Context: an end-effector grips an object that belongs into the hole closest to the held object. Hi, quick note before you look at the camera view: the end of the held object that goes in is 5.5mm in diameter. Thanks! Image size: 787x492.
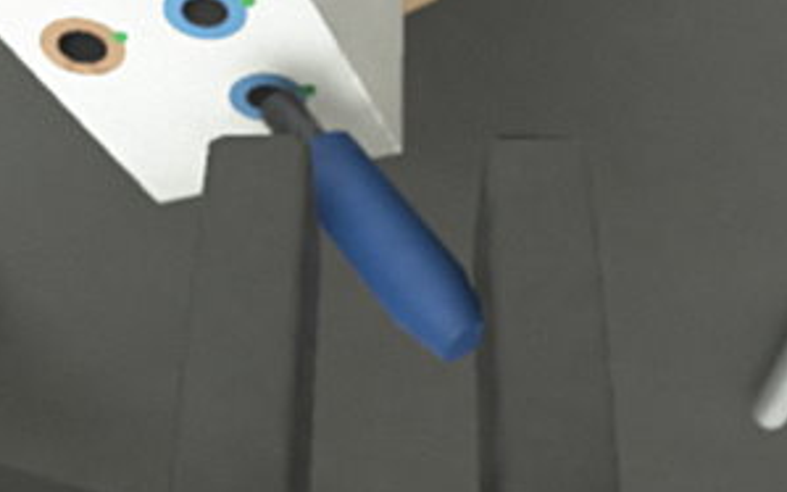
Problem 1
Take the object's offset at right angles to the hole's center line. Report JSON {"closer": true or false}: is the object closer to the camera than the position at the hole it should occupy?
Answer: {"closer": true}

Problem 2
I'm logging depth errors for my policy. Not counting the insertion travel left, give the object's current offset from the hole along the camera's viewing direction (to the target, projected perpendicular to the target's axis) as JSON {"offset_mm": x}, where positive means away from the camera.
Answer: {"offset_mm": -2}

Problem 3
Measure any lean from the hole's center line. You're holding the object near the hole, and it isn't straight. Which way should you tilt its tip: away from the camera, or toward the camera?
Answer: toward

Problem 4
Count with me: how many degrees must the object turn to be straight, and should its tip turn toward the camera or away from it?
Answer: 8.6 degrees, toward the camera.

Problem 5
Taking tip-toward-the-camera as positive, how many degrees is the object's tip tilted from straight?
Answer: -8.6 degrees

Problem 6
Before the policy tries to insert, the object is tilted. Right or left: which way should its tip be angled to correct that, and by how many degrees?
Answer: Right, 33.6 degrees

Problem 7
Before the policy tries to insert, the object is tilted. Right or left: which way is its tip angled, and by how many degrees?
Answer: Left, 33.6 degrees

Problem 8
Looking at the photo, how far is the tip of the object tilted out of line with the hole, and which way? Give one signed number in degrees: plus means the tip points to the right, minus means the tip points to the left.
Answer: -33.6°

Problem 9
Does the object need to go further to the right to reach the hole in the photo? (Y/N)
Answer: N

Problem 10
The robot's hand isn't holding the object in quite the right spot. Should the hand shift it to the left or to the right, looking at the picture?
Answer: It should shift it to the left.

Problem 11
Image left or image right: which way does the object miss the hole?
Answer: Image right
